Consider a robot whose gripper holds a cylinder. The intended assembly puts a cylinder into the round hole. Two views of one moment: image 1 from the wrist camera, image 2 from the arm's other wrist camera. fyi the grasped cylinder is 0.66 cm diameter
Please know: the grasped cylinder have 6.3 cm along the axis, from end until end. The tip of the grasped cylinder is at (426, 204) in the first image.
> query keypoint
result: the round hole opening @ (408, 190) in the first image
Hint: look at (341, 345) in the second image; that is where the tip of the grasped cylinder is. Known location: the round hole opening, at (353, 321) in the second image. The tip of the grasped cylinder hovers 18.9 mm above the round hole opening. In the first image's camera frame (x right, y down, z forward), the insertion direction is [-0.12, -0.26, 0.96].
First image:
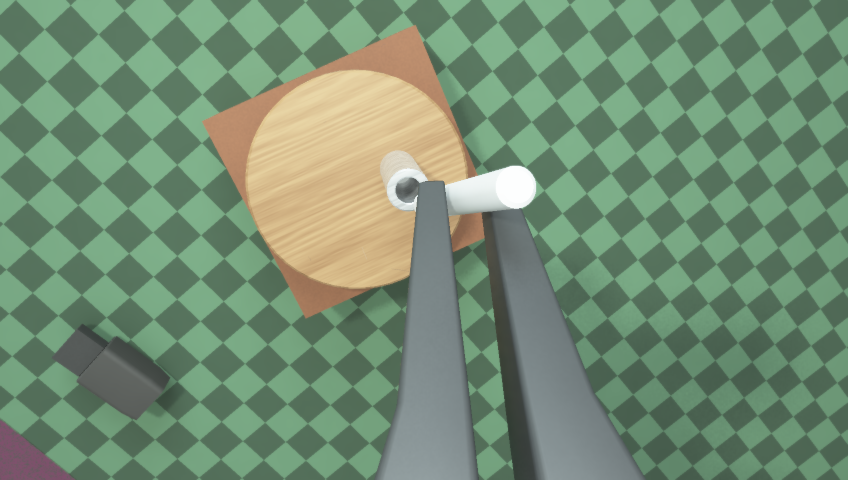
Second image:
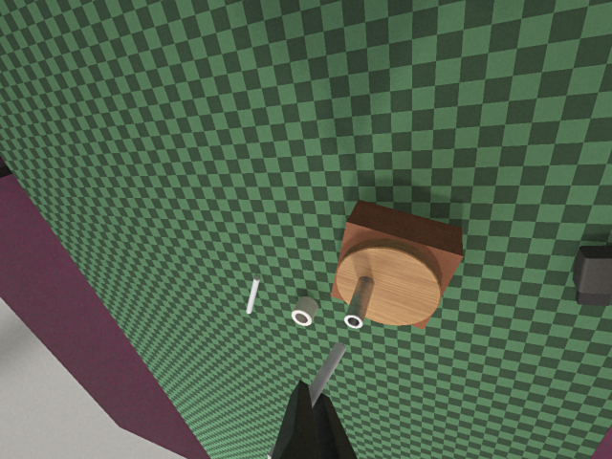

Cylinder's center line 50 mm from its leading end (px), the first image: (491, 191)
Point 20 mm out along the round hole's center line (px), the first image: (416, 206)
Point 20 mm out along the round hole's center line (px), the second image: (344, 349)
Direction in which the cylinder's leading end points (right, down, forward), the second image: [0.55, -0.60, 0.58]
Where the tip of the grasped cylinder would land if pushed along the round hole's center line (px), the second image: (350, 319)
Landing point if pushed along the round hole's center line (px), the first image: (417, 189)
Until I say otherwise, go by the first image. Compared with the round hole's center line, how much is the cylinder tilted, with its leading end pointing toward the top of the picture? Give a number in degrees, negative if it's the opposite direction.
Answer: -15
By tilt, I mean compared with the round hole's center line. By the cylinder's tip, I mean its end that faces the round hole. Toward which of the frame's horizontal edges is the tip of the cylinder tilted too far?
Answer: Toward the bottom edge
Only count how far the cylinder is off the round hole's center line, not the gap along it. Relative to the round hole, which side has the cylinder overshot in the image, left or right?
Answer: Right
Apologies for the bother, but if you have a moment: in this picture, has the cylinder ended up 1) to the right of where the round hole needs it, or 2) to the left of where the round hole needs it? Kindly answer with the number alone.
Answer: 1
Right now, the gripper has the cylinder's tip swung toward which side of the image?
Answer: Left
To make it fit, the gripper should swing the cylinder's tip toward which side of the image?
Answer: Right
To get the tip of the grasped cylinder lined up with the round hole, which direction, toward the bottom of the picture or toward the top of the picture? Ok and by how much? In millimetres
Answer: 0 mm
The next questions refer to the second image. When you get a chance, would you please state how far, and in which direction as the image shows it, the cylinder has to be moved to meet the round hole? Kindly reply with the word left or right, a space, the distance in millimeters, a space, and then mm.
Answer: right 2 mm
